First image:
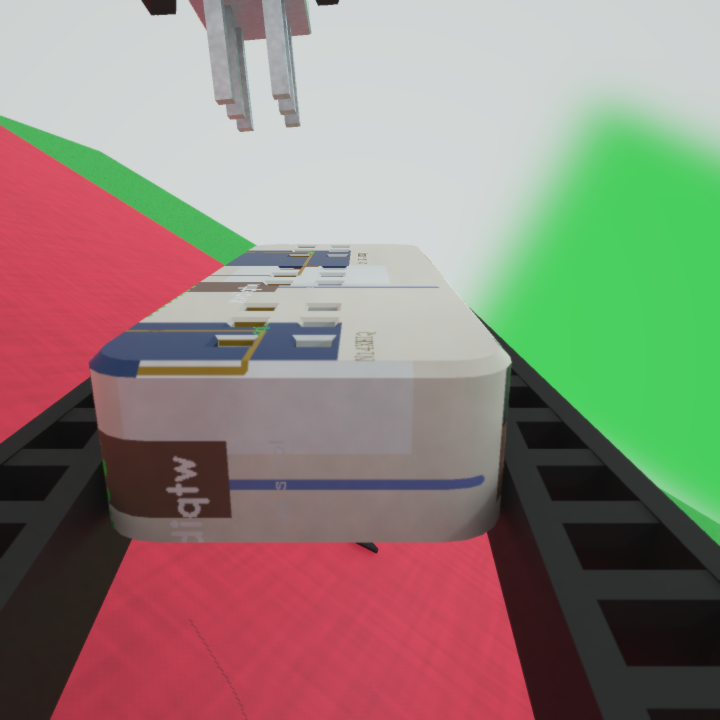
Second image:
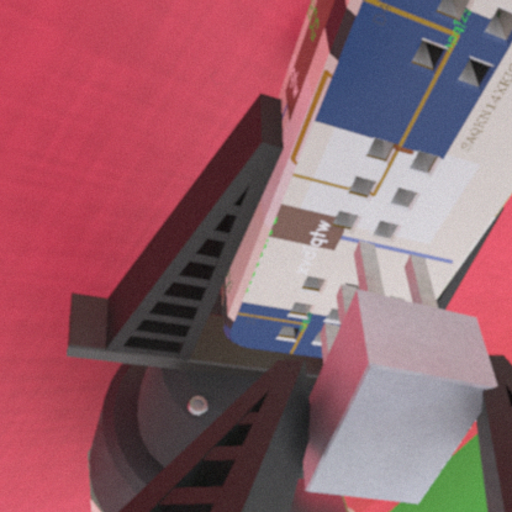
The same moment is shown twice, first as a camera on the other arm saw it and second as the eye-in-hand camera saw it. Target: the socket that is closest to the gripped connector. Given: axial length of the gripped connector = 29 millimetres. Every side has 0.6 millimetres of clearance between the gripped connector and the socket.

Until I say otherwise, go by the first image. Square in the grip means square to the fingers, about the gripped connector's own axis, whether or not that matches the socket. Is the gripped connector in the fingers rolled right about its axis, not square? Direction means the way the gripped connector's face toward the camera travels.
no
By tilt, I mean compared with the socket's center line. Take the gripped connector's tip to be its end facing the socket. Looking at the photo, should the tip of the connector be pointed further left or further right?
It should be pointed further left.
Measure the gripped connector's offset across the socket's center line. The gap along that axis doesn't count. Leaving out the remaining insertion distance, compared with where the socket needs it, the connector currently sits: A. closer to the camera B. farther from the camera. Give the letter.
B
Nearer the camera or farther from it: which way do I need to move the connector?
Nearer the camera.
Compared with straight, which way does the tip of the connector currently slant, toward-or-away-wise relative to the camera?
Toward the camera
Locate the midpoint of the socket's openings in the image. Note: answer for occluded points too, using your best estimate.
[307, 274]
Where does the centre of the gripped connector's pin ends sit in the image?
[262, 114]
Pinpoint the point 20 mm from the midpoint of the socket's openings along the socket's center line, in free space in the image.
[304, 147]
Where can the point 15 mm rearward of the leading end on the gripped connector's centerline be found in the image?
[250, 11]
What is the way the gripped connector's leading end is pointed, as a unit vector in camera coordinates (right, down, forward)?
[0.09, 0.99, 0.14]
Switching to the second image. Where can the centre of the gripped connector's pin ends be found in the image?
[370, 297]
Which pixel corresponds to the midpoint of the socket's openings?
[383, 194]
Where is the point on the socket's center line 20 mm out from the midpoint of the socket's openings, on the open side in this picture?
[402, 282]
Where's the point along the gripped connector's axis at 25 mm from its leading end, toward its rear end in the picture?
[392, 419]
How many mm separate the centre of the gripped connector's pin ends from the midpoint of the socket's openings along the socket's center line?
24.8 mm
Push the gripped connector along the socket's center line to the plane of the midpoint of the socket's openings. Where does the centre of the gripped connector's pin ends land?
[350, 183]
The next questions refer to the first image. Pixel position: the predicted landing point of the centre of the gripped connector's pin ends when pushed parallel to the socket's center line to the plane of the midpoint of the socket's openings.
[269, 274]
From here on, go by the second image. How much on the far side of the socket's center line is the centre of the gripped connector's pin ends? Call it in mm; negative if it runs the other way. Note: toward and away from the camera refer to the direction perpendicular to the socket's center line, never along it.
-3.7
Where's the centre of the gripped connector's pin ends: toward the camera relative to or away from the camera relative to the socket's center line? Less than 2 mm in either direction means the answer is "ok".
toward
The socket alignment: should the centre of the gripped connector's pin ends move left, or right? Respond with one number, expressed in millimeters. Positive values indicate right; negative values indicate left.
5.3
